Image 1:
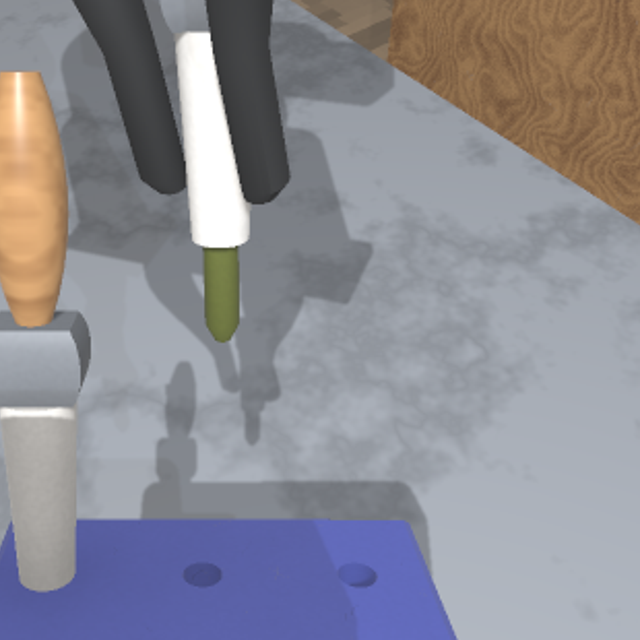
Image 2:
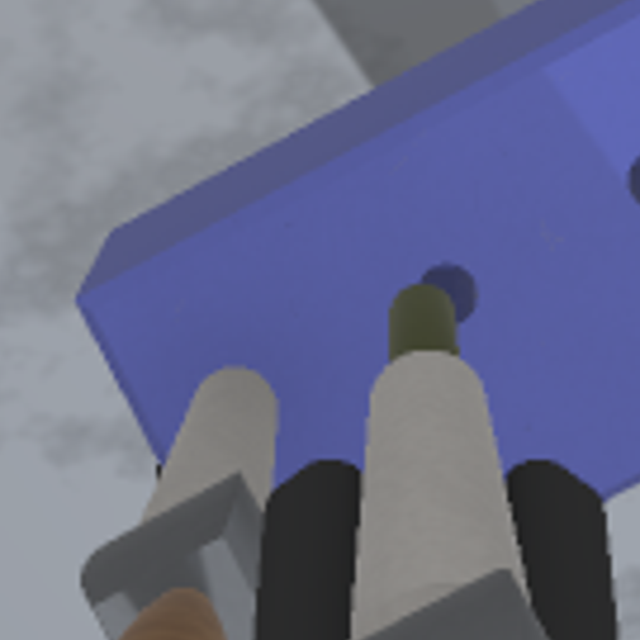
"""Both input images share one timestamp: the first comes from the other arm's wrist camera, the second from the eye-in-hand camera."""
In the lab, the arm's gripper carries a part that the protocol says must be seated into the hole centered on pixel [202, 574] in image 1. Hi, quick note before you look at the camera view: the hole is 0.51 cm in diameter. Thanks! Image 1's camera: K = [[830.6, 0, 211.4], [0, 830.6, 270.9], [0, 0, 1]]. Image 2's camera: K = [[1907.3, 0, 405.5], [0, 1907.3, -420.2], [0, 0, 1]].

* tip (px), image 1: [222, 338]
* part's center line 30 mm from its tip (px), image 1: [217, 106]
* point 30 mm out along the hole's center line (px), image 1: [203, 355]
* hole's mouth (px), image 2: [447, 294]
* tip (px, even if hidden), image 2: [421, 299]
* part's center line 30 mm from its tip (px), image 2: [438, 565]
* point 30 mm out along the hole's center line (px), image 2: [453, 445]
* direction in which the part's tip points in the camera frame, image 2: [-0.02, -0.08, 1.00]
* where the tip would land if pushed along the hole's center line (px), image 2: [420, 181]
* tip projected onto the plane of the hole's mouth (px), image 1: [220, 533]

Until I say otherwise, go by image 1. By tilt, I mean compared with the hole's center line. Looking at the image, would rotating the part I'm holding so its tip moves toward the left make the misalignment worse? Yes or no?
No

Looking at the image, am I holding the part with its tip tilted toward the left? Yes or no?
No

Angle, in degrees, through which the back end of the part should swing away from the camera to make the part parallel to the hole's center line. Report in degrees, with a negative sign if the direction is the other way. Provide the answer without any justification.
7.0

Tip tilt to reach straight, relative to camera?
7.0° toward the camera.

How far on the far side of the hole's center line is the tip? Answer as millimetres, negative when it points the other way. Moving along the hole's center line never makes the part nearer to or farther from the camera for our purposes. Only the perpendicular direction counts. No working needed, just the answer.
9

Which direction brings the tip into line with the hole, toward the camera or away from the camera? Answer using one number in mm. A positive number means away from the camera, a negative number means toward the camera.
-9

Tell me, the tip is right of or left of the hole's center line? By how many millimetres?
right, 2 mm
